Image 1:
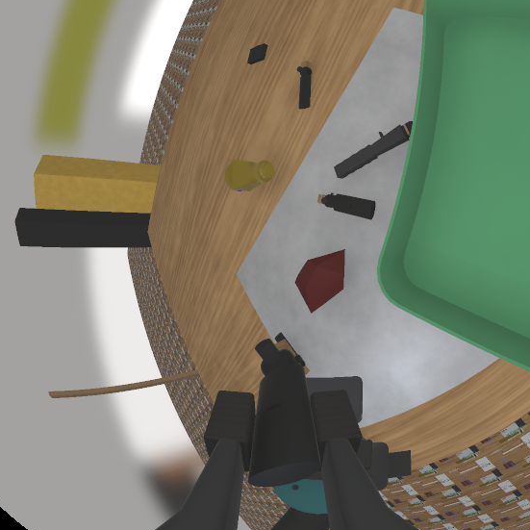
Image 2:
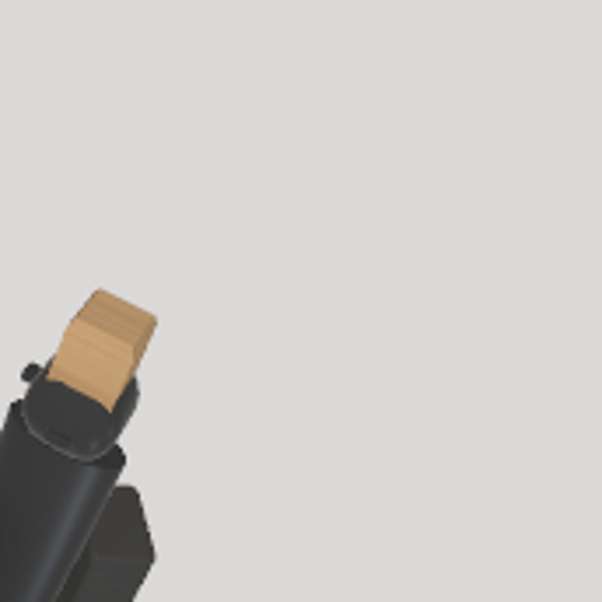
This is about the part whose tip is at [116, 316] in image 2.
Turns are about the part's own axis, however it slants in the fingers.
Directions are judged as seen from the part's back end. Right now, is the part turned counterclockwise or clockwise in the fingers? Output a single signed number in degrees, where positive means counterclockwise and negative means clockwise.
32
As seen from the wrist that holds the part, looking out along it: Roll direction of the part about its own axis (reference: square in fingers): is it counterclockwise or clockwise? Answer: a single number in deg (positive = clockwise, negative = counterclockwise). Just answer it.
-32
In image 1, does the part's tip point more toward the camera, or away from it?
Away
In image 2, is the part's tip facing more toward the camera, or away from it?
Toward
